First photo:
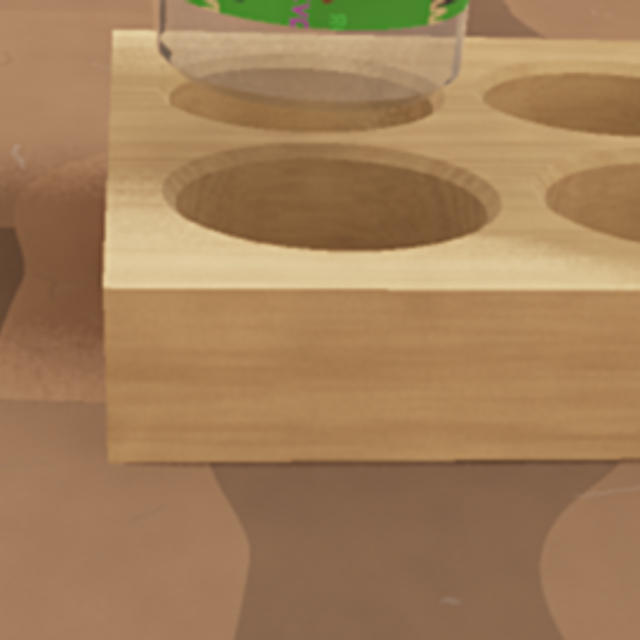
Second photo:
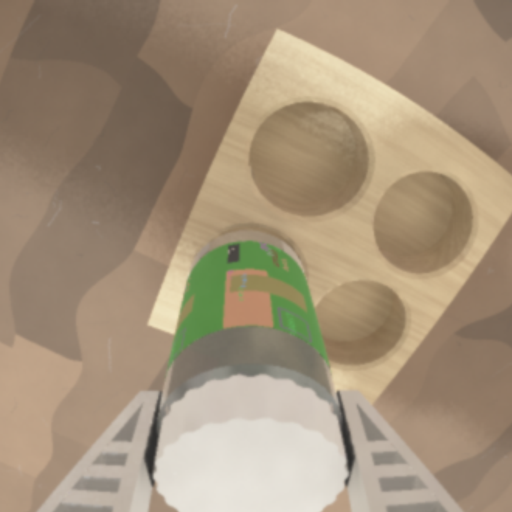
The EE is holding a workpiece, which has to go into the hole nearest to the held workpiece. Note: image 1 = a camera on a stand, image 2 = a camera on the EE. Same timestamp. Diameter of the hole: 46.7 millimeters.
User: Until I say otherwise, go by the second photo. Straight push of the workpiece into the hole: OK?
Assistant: No. Swing the workpiece's rear end 3° to the near side, pivoting on its leading end. Move the workpiece 1.0 mm right and 6.7 mm to the far side. Then slide it straight in.
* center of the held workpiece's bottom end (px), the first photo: (308, 67)
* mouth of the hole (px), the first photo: (332, 193)
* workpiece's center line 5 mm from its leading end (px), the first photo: (310, 33)
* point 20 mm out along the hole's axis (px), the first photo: (337, 58)
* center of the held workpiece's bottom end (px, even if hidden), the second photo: (246, 282)
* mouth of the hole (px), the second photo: (249, 279)
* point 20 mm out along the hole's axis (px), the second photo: (249, 301)
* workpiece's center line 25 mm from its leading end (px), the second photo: (247, 318)
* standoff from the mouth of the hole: 17.2 mm
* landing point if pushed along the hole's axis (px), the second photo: (246, 265)
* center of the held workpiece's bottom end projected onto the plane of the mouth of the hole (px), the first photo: (304, 180)
